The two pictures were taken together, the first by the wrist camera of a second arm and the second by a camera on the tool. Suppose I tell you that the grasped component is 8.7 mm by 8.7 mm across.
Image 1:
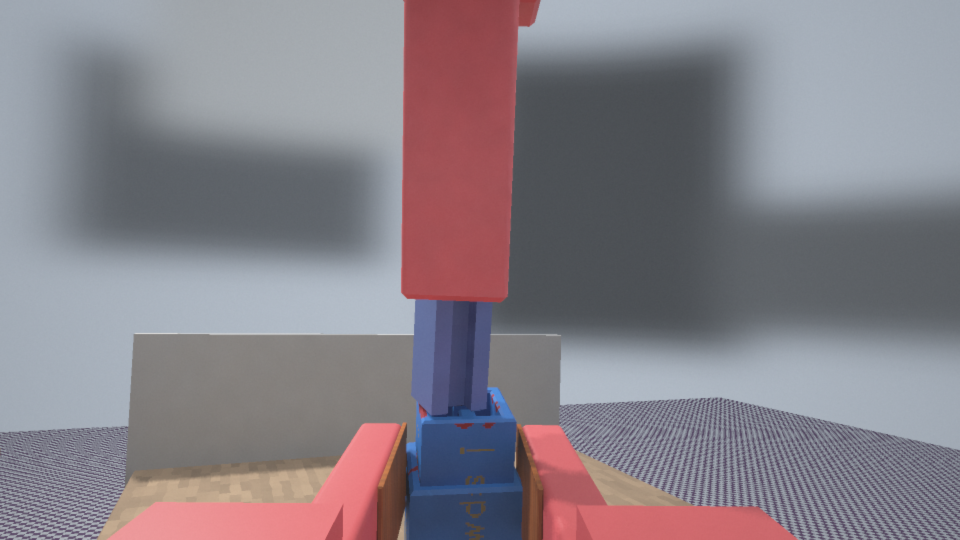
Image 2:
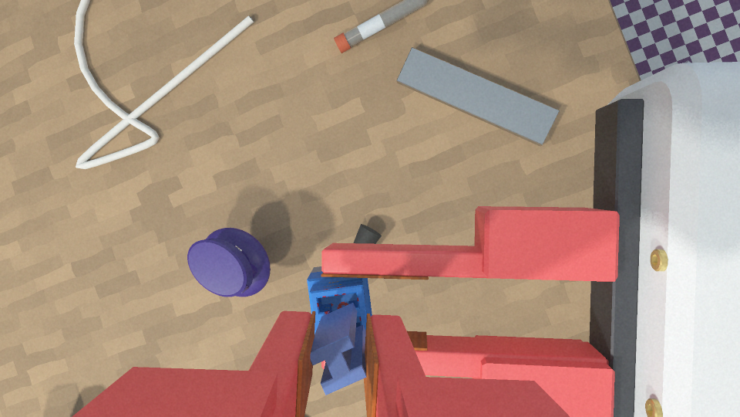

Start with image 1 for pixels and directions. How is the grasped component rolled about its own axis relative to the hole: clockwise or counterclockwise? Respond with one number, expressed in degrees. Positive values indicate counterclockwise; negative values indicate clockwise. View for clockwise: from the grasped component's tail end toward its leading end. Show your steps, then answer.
Across its leading end, its midline runs from (420, 406) to (473, 400)
Matched to the hole, that would run from (418, 403) to (476, 403)
So it's rolled about 17° counterclockwise
Final answer: 17
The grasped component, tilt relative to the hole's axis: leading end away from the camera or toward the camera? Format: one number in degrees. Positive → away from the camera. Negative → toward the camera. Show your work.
If it were straight, the grasped component would be seen about 69° from end-on
It's seen about 70° from end-on
Its tail end leans 70 - 69 = 1° away from the camera, so its leading end points toward the camera
Final answer: -1
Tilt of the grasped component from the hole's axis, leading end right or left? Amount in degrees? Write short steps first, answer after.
Leading end at (447, 403)
10 mm back along its center line: (451, 338)
If it were straight, that would be at (449, 338)
The difference has a component of 1.1 px right
At about 6.71 px/mm, that's 1.1 / 6.71 = 0.2 mm
Its tail end leans asin(0.2 / 10) = 1° that way, so its leading end points left
Final answer: left, 1°
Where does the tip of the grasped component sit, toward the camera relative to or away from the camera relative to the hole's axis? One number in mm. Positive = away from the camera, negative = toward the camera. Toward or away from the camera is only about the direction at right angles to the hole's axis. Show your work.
Image 1: leading end at (447, 403), hole at (463, 402)
Image 2: leading end at (344, 324), hole at (339, 315)
Let g be the gap along the axis, d the offset away from image 1's camera, and s the offset to the right in image 1
s ≈ -2.4 mm
In image 1 it looks -0.2 mm out along the axis: 0.93 g + 0.36 d + 0.01 s = -0.2
In image 2 it looks 1.5 mm across the axis (right is positive): -0.99 d - 0.12 s = 1.5
Solving: g = 0.3 mm, d = -1.2 mm
Final answer: -1.2
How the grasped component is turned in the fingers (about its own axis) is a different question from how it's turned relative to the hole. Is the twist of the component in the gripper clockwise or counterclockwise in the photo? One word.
counterclockwise
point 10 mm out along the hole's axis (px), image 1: (466, 339)
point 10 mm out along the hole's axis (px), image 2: (338, 326)
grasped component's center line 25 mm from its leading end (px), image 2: (338, 358)
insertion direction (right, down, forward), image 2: [-0.03, -0.02, 1.00]
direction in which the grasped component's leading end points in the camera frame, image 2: [-0.01, -0.01, 1.00]
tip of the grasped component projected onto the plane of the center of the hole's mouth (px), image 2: (344, 324)
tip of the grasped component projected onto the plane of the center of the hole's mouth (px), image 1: (447, 405)
